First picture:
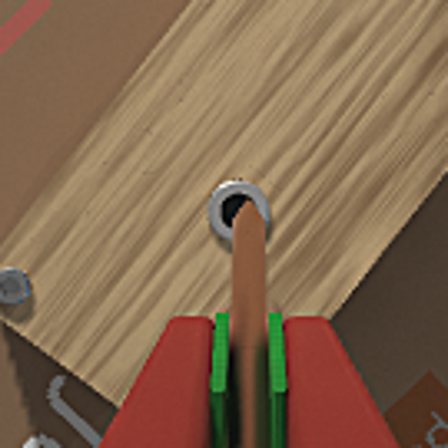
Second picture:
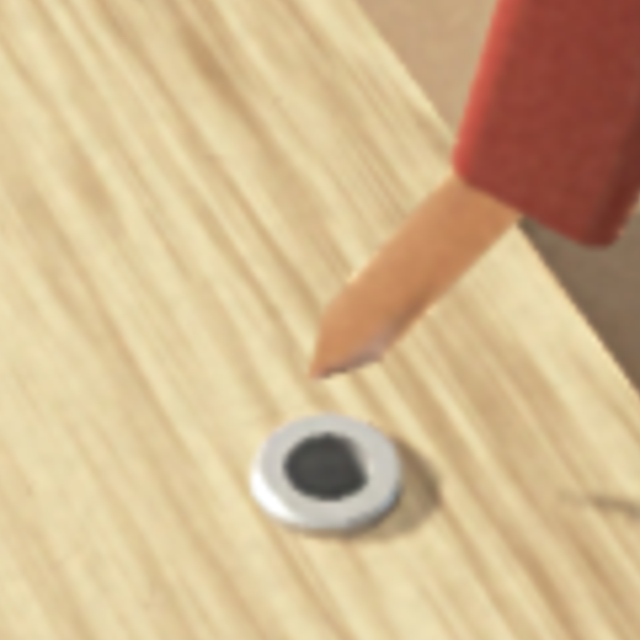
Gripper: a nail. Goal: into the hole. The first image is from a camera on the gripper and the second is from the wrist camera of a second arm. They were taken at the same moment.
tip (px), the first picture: (248, 201)
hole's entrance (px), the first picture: (238, 211)
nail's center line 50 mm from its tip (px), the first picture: (248, 383)
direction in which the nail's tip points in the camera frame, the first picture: [0.00, -0.52, 0.85]
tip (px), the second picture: (312, 376)
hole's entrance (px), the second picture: (328, 466)
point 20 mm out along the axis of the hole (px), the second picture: (331, 265)
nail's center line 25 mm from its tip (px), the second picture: (466, 214)
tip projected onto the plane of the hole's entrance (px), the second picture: (311, 447)
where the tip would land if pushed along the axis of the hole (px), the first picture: (245, 201)
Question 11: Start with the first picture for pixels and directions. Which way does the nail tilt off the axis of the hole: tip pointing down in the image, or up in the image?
up
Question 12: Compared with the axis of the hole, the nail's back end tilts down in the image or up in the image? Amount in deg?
down, 26.6°
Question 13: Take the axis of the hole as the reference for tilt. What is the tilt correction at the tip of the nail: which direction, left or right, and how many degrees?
Left, 4.2°
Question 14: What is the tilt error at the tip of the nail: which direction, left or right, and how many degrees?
Right, 4.2°
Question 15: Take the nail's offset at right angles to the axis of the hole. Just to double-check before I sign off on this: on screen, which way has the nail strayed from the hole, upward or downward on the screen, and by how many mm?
Upward, 1.8 mm
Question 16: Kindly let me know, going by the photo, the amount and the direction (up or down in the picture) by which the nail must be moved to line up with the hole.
Down, 1.8 mm
